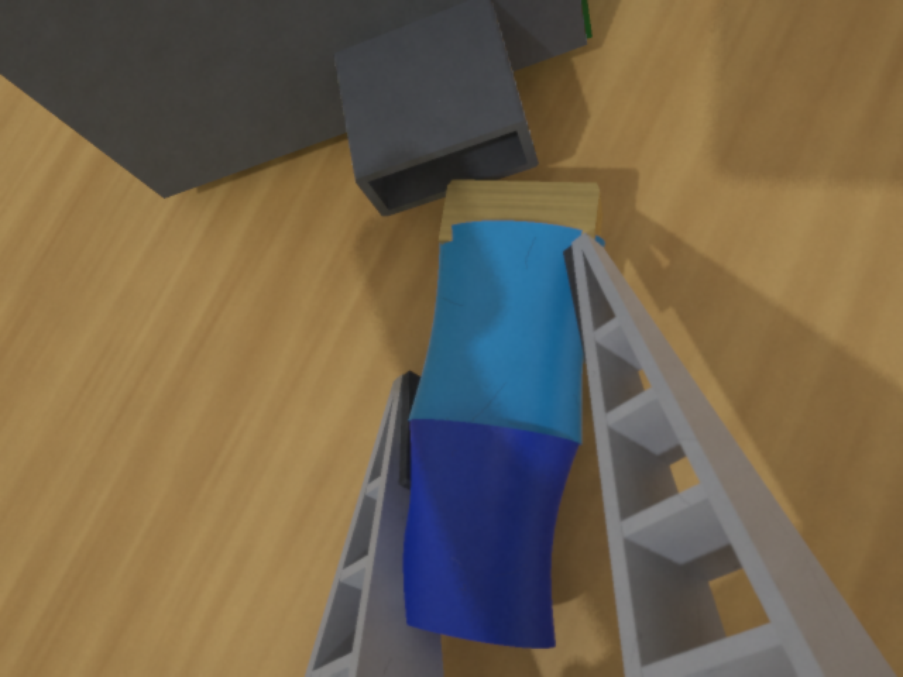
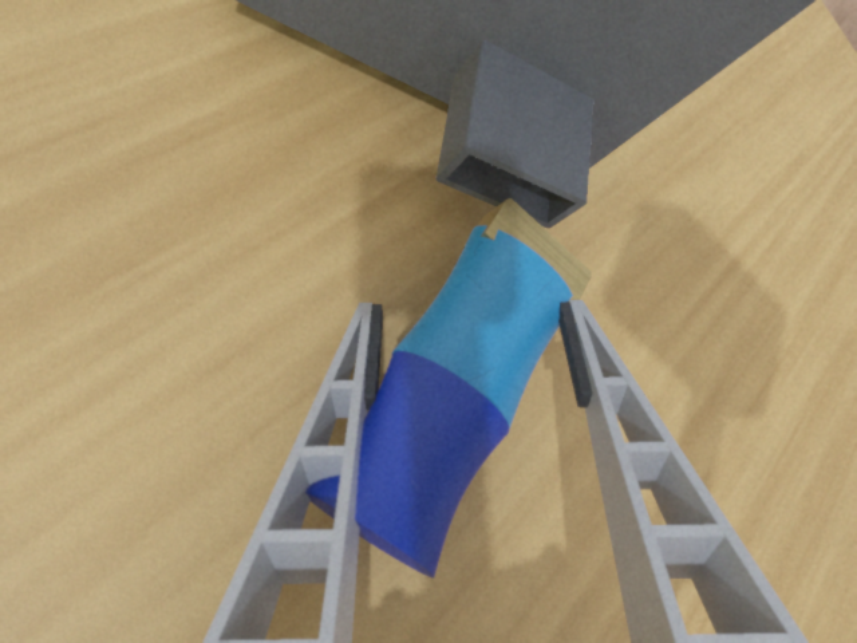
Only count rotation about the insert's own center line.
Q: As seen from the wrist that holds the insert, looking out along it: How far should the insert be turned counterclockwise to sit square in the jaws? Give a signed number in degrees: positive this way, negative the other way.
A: +30

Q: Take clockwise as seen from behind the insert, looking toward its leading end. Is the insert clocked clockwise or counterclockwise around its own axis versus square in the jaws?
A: Clockwise

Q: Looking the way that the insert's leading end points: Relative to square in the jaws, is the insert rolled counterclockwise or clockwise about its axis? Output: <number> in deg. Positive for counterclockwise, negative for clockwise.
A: -30
